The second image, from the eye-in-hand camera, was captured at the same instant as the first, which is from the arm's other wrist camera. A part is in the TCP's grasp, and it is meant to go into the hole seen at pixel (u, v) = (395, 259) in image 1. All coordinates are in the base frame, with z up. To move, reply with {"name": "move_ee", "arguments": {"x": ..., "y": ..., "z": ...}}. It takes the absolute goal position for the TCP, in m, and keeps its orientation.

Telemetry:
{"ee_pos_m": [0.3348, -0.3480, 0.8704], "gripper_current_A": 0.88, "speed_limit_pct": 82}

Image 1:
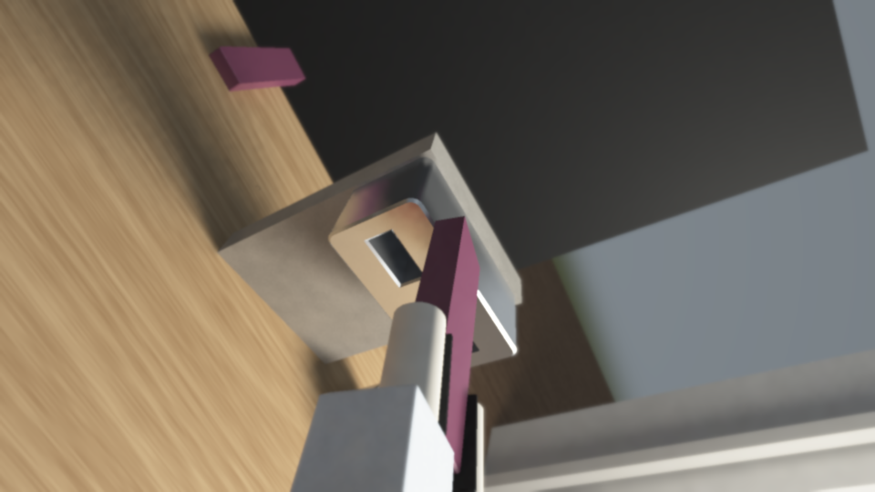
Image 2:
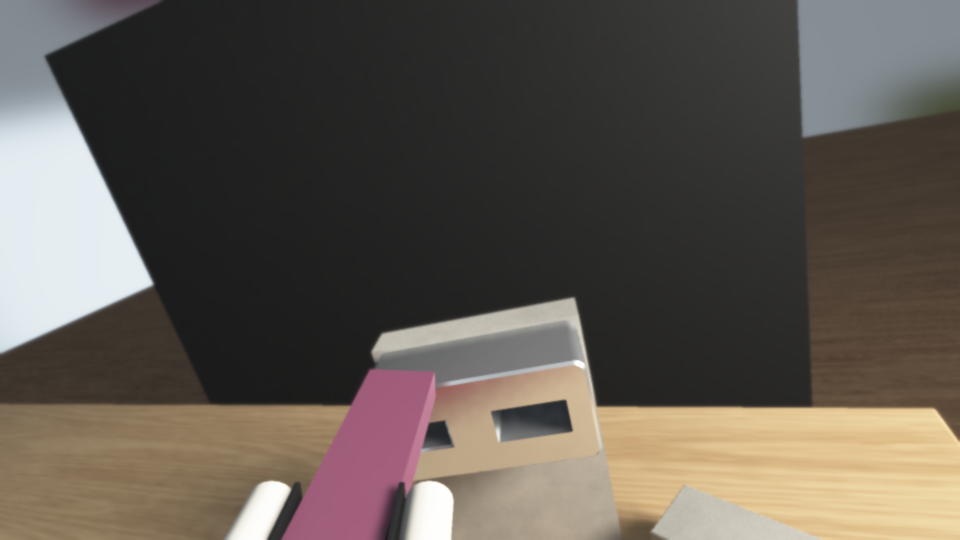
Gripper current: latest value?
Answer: 0.88 A

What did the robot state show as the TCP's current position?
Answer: [0.3348, -0.3480, 0.8704]
